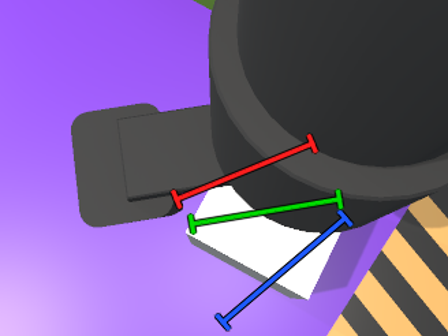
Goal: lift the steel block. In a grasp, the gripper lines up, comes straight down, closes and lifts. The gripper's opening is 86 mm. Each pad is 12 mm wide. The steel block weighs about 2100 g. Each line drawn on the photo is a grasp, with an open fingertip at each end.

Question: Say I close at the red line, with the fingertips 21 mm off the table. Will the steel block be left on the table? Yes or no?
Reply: Yes
